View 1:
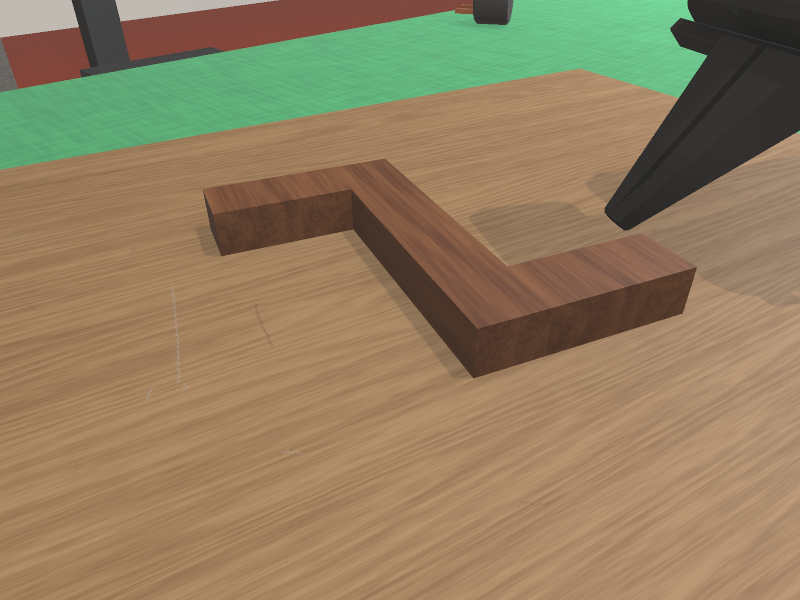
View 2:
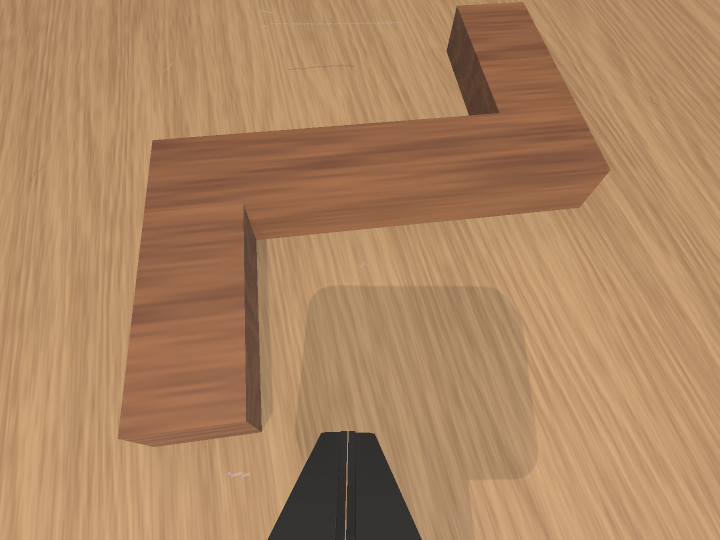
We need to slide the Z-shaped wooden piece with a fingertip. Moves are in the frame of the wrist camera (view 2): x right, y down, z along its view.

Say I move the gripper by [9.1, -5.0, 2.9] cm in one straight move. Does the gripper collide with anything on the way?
No

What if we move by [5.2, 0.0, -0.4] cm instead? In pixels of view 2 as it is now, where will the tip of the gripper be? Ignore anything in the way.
[618, 450]
